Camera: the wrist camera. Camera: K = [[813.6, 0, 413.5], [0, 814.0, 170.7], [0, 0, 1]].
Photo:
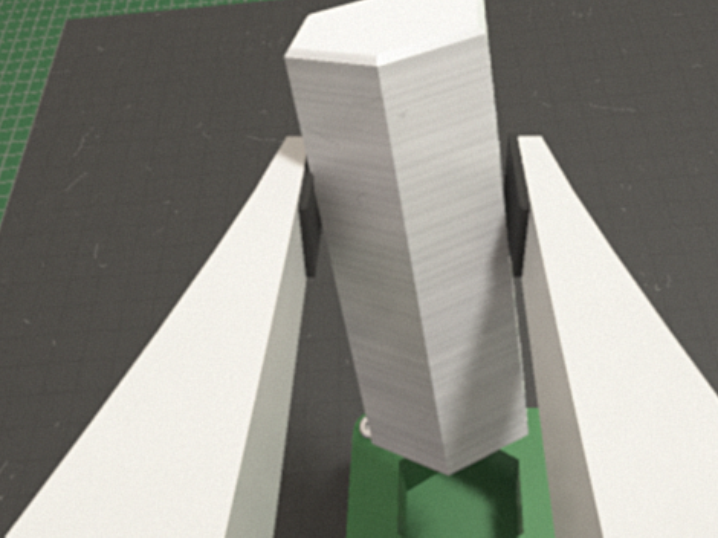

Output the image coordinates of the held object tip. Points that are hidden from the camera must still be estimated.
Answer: (450, 410)
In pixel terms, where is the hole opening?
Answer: (459, 495)
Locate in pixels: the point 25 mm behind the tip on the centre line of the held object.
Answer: (436, 320)
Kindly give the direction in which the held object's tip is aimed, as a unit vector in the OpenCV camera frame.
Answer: [0.14, 0.88, 0.46]
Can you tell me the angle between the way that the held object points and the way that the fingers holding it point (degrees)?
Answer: 100
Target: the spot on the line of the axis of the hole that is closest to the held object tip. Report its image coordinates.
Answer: (451, 410)
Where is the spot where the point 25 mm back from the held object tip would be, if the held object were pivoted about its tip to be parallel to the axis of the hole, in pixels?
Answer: (446, 360)
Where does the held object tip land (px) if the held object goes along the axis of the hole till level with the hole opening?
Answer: (459, 495)
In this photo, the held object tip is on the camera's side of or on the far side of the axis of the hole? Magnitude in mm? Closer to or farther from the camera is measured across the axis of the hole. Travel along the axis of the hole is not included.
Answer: 0.0 mm
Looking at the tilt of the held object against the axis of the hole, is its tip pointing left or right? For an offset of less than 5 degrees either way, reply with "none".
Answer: none
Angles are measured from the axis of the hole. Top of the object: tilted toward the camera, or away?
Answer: Away
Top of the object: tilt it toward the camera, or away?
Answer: Toward
